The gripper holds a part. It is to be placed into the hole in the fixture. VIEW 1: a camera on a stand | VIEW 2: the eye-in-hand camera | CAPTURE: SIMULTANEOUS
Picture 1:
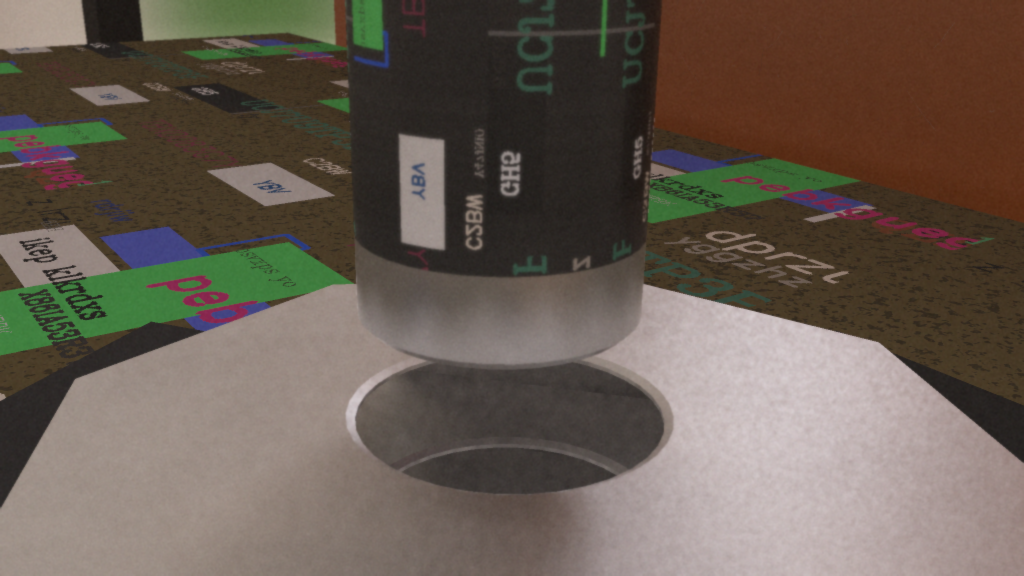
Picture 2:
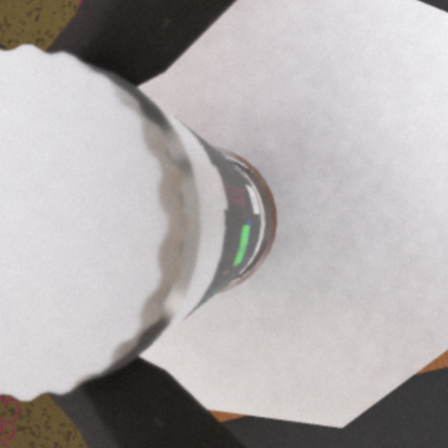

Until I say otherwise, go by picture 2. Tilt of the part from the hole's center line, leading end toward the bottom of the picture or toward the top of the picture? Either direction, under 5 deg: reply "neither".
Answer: neither
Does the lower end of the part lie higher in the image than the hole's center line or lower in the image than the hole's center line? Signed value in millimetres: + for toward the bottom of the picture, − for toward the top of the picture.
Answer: +0.4
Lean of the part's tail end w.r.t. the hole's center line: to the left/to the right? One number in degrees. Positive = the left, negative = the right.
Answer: 0
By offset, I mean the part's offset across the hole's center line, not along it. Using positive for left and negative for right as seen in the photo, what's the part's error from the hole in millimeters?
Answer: -3.5 mm
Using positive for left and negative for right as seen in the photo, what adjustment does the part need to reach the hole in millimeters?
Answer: +3.5 mm
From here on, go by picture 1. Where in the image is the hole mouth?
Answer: (510, 408)
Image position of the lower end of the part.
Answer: (499, 314)
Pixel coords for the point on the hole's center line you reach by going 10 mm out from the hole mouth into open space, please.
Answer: (510, 368)
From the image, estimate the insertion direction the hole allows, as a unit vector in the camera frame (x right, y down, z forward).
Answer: [-0.01, 0.93, 0.36]
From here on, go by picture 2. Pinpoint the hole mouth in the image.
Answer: (188, 220)
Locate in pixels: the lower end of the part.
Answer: (184, 221)
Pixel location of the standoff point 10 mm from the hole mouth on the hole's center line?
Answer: (183, 220)
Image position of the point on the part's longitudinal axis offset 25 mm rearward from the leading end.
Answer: (169, 221)
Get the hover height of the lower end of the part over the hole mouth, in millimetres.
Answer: 23.9
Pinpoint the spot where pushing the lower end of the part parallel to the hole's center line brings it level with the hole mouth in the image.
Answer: (195, 221)
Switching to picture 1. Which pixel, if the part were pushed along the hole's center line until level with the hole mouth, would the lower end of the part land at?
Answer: (498, 413)
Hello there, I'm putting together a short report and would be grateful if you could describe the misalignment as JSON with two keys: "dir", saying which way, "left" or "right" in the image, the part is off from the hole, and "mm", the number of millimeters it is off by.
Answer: {"dir": "left", "mm": 2.6}
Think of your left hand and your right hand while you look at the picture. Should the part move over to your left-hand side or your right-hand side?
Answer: It should move over to the right-hand side.
